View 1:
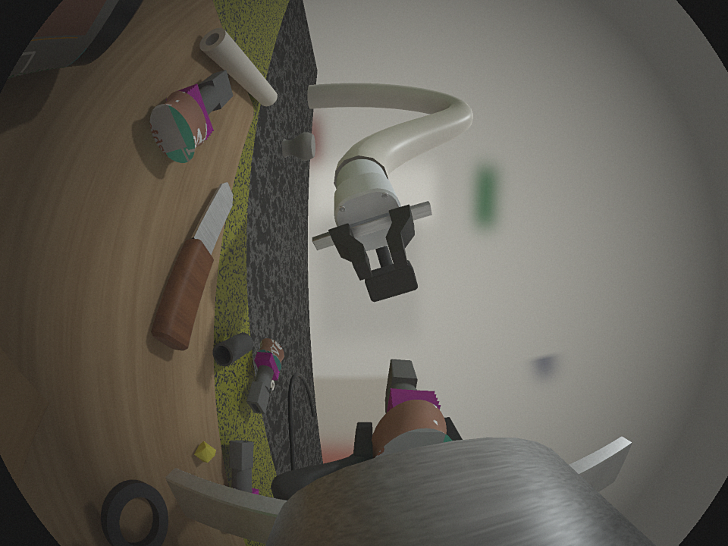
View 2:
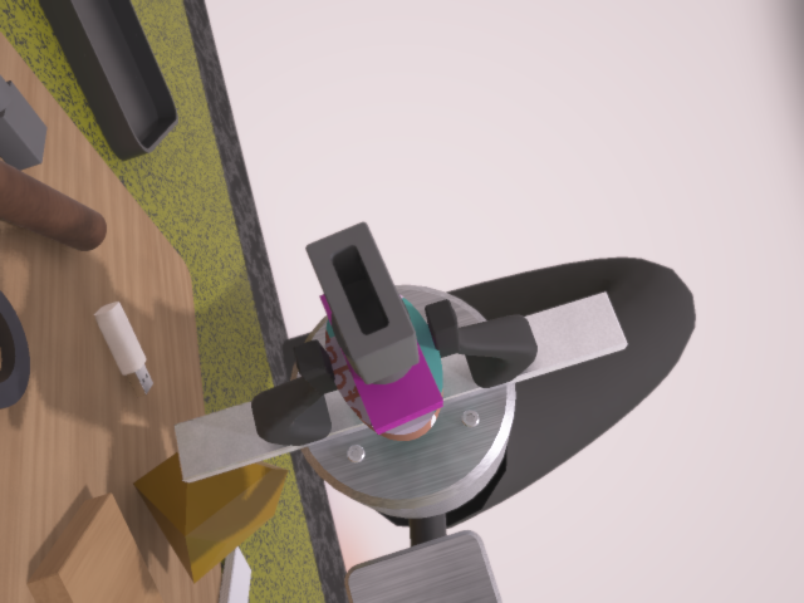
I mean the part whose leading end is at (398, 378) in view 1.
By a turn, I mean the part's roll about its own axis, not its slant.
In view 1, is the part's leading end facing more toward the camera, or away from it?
Away
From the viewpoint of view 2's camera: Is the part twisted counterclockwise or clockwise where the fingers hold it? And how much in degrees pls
7 degrees counterclockwise
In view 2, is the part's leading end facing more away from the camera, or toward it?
Toward
